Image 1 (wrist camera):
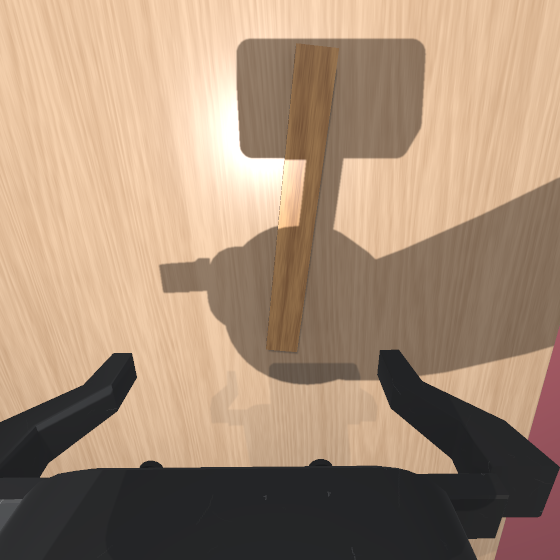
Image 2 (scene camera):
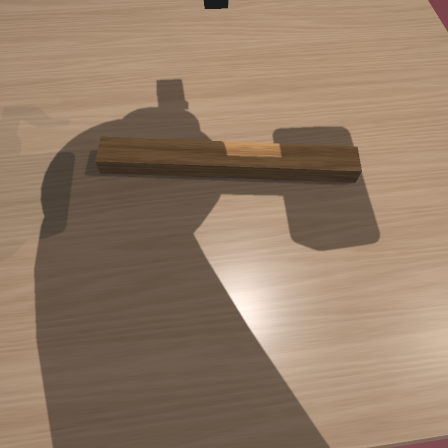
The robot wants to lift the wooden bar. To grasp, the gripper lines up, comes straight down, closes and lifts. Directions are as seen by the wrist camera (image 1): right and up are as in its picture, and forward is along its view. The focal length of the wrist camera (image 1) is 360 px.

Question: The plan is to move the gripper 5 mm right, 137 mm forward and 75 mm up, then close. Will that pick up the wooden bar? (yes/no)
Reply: yes
